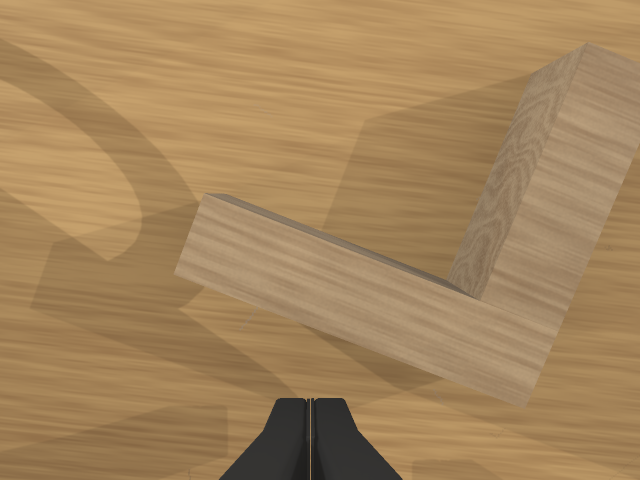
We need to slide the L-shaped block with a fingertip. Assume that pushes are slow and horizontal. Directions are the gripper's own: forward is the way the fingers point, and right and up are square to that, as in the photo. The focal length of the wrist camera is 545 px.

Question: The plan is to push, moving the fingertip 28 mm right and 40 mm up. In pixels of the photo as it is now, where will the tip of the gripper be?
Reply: [415, 282]

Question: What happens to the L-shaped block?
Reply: It slides along with almost no turn.

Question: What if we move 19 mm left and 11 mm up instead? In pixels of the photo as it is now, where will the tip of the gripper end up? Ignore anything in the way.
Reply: [239, 388]

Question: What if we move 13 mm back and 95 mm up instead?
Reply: [310, 63]
